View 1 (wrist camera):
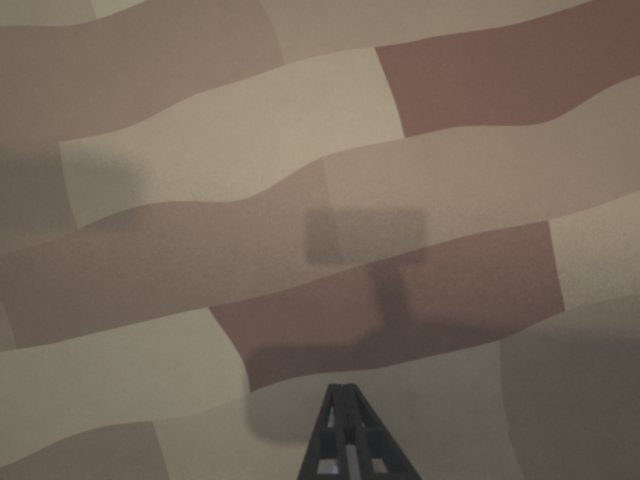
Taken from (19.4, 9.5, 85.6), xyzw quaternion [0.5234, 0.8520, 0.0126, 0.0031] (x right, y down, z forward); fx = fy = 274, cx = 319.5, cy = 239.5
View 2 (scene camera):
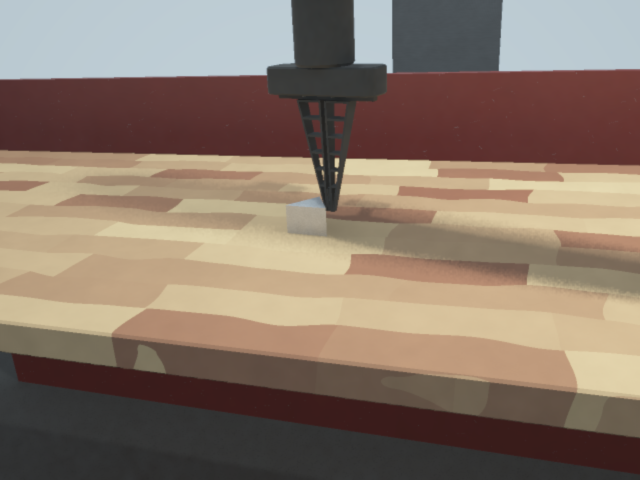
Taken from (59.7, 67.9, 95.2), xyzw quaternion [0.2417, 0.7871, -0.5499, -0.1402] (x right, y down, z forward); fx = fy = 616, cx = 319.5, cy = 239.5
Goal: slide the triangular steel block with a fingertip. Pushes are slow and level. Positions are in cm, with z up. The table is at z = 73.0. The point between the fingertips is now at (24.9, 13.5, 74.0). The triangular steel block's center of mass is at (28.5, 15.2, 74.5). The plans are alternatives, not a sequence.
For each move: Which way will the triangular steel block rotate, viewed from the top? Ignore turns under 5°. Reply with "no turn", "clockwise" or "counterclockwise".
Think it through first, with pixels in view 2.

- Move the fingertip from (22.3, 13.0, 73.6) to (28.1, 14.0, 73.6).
Center of mass: (311, 217)
Path: (348, 208) to (309, 222)
Looking along the push, its line passes 1.1 cm right of the center of mass.
Pushing on the right turns it counterclockwise.
Answer: counterclockwise

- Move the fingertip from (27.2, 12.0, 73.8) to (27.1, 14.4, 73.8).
Center of mass: (311, 217)
Path: (305, 213) to (318, 218)
Looking along the push, its line passes 1.5 cm left of the center of mass.
Pushing on the left turns it clockwise.
Answer: clockwise

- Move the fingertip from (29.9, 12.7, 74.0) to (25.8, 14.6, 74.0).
Center of mass: (311, 217)
Path: (287, 218) to (329, 214)
Looking along the push, its line passes 1.7 cm left of the center of mass.
Pushing on the left turns it clockwise.
Answer: clockwise
